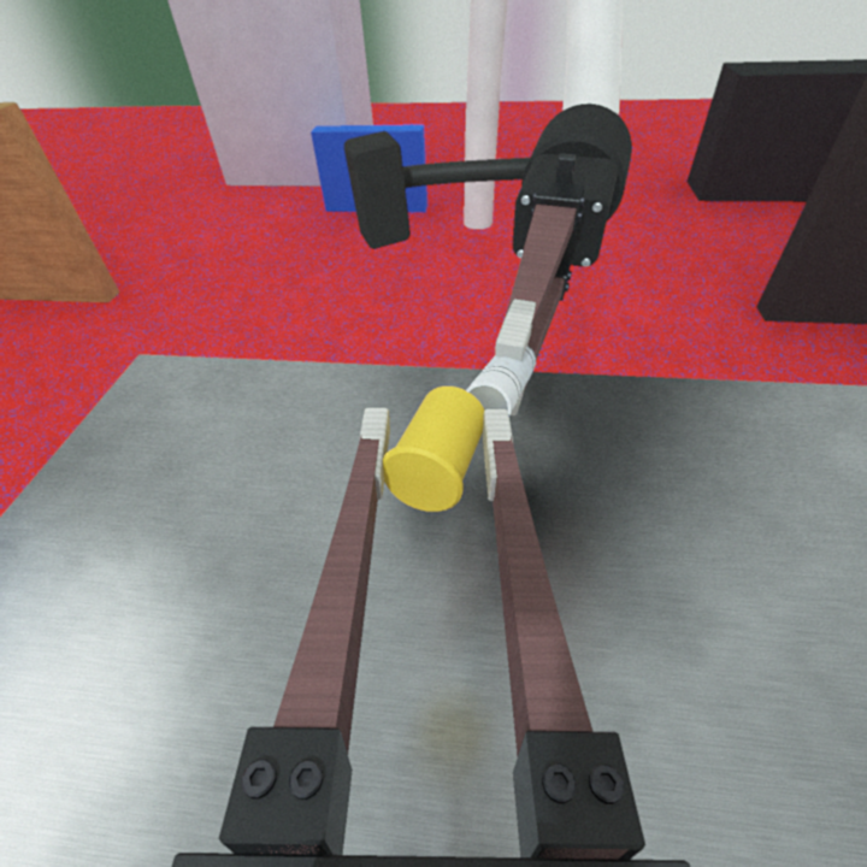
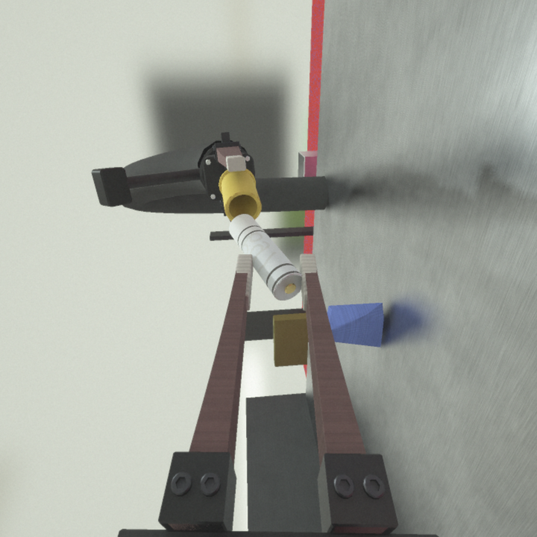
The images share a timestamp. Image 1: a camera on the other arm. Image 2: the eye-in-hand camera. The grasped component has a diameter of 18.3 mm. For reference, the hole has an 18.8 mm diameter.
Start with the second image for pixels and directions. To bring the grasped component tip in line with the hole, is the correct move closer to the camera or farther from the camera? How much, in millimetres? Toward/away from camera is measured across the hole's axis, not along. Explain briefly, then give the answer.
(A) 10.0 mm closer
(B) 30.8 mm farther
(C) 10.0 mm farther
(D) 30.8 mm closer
The second image: tip at (241, 226), hole at (243, 208)
The first image: tip at (485, 407), hole at (454, 413)
Let g be the gap along the axis, d the offset away from the second image's camera, and s the offset to the right in the second image
s ≈ -3.6 mm
In the second image it looks 10.8 mm out along the axis: 0.5 g + 0.87 d + 0.01 s = 10.8
In the first image it looks 7.1 mm out along the axis: 0.66 g + 0.16 d - 0.74 s = 7.1
Solving: g = 4.3 mm, d = 10.0 mm
So: A
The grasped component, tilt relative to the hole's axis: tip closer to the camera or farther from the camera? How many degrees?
2° closer
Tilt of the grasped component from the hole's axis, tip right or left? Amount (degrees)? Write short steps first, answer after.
Tip at (241, 226)
50 mm back along its center line: (276, 270)
If it were straight, that would be at (252, 275)
The difference has a component of 24.5 px right
At about 1.83 px/mm, that's 24.5 / 1.83 = 13.4 mm
Its tail end leans asin(13.4 / 50) = 16° that way, so its tip points left
So: 16° left
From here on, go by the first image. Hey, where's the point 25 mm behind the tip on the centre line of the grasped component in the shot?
(499, 386)
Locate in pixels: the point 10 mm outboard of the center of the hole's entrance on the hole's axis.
(462, 398)
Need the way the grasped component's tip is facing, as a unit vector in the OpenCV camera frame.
[-0.32, 0.39, -0.87]
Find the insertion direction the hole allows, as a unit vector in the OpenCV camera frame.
[-0.33, 0.62, -0.72]
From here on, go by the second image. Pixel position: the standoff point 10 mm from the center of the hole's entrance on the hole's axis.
(245, 216)
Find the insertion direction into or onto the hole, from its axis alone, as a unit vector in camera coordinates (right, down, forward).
[-0.18, -0.64, 0.75]
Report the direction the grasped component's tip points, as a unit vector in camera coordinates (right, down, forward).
[-0.44, -0.58, 0.68]
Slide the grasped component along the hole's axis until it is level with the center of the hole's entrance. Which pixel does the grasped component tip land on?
(241, 222)
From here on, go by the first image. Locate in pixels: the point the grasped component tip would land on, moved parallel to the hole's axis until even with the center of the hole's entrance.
(482, 414)
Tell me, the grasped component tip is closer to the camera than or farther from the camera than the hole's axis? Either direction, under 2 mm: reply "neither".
Closer
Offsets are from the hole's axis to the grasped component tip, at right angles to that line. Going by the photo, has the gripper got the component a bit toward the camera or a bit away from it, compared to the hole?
A bit toward the camera, 5.2 mm.
